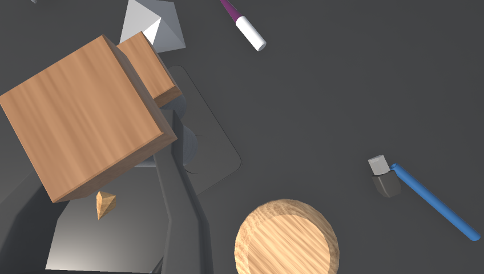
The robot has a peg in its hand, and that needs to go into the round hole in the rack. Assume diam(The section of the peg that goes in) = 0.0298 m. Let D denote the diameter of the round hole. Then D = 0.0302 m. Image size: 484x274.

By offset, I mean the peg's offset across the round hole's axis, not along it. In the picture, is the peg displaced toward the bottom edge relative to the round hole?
No

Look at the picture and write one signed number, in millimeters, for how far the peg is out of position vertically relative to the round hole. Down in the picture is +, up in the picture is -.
-5 mm

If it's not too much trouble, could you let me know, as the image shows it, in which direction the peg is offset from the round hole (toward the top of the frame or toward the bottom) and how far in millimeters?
Toward the top of the frame, 5 mm

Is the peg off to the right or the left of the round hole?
It's off to the left.

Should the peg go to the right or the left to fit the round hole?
It should go to the right.
